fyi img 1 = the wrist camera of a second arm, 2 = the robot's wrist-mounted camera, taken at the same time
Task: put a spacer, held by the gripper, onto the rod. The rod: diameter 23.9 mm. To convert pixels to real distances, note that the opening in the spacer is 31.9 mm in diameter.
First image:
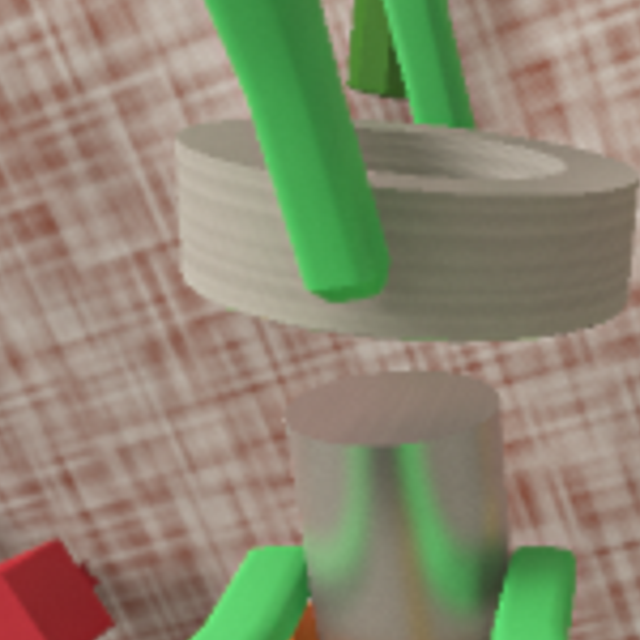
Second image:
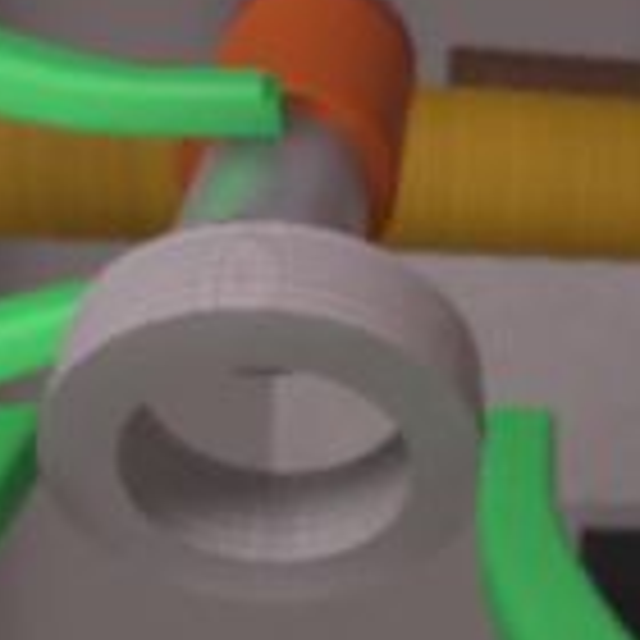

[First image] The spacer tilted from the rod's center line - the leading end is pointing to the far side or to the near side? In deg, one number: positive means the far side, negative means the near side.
-1

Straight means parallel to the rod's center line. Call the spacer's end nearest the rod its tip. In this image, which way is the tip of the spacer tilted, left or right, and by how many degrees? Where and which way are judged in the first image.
Left, 7 degrees

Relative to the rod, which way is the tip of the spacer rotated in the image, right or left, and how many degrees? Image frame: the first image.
Left, 7 degrees

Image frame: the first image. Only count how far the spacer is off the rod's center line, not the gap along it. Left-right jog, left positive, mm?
3.5 mm

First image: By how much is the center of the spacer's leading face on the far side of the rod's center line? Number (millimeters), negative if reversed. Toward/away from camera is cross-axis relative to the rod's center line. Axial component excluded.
3.7

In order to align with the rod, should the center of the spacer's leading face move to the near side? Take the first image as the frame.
Yes
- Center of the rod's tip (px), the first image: (393, 405)
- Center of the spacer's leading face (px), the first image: (413, 281)
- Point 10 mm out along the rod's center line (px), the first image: (384, 319)
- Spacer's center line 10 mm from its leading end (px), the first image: (415, 189)
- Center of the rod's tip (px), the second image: (255, 300)
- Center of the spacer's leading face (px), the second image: (278, 382)
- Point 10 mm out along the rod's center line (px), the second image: (241, 348)
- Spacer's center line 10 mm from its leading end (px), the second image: (270, 444)
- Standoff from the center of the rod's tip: 13.0 mm
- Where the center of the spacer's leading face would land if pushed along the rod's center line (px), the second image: (293, 317)
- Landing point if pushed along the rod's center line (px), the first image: (424, 391)
